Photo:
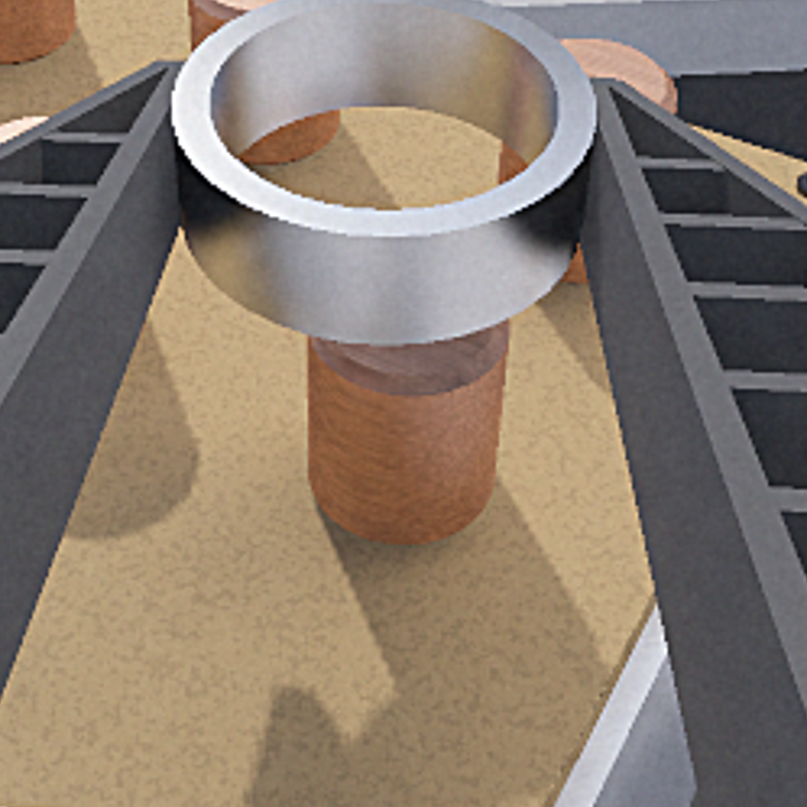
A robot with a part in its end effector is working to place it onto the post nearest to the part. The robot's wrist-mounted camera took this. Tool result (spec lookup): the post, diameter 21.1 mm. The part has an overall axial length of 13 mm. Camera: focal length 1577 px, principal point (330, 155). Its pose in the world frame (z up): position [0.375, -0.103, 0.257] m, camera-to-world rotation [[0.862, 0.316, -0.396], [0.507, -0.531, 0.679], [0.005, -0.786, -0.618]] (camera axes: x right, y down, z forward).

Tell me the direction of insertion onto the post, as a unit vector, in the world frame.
[0.00, 0.00, -1.00]
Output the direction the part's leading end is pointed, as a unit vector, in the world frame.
[0.01, 0.00, -1.00]
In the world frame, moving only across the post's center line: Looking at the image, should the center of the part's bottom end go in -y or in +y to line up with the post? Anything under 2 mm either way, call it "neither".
+y
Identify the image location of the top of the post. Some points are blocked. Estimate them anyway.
(408, 311)
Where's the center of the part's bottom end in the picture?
(381, 204)
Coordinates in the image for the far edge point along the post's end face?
(410, 252)
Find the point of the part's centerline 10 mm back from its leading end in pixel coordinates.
(383, 121)
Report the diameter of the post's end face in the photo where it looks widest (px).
176
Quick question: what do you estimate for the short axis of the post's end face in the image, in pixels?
121
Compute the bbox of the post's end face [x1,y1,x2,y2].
[321, 253, 496, 374]
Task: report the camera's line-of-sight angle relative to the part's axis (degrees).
50.1
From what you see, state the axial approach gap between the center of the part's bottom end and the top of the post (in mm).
16
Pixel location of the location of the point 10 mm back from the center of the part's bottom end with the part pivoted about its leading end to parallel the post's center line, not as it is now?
(383, 121)
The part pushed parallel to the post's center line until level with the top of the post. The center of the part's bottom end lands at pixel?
(377, 324)
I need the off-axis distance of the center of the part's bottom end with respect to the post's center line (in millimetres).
4
